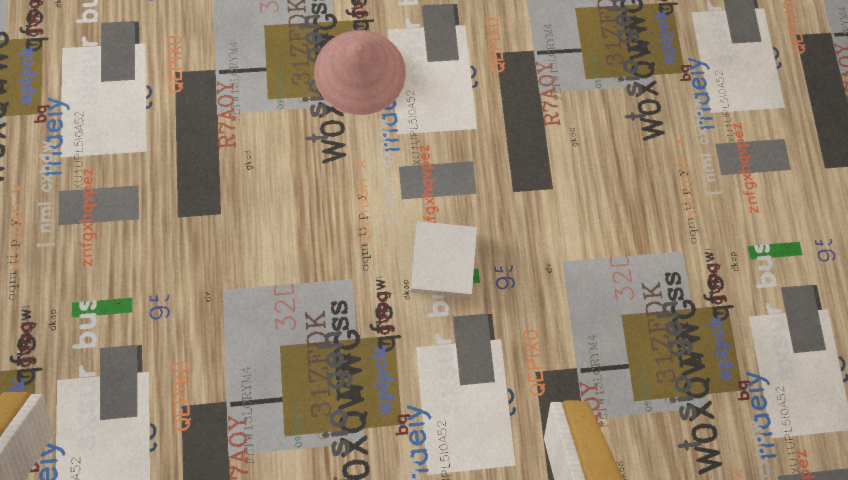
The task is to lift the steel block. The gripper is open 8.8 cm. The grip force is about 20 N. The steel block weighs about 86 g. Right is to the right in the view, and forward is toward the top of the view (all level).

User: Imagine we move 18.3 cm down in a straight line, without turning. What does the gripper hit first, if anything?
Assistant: The table
